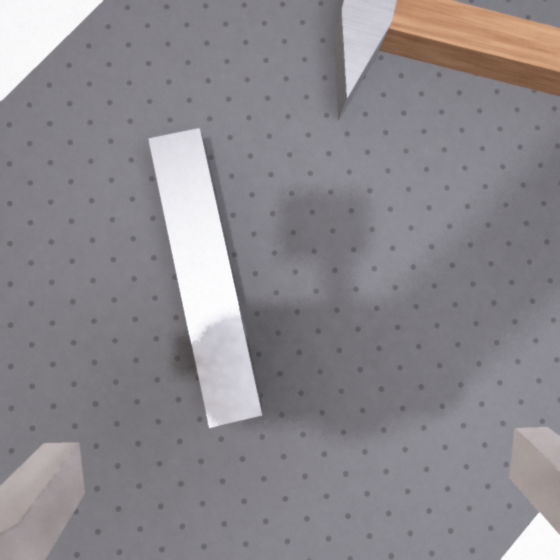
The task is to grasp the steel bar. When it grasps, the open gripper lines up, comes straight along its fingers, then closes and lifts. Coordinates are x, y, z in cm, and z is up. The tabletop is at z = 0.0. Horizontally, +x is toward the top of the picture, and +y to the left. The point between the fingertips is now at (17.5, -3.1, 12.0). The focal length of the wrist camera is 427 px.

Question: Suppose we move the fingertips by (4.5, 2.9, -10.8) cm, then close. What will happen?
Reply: It's held firmly, and lifts cleanly.

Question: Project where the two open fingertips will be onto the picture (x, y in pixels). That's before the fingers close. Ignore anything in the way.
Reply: (120, 291) and (327, 286)

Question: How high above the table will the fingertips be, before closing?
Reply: 1.2 cm

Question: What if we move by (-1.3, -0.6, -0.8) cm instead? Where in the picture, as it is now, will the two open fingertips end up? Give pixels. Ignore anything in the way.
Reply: (121, 510) and (519, 495)

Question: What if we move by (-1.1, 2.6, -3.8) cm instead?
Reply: (50, 459) and (368, 448)

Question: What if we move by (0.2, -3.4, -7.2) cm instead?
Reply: (243, 393) and (491, 386)

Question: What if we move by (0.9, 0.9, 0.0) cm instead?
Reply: (45, 429) and (474, 416)
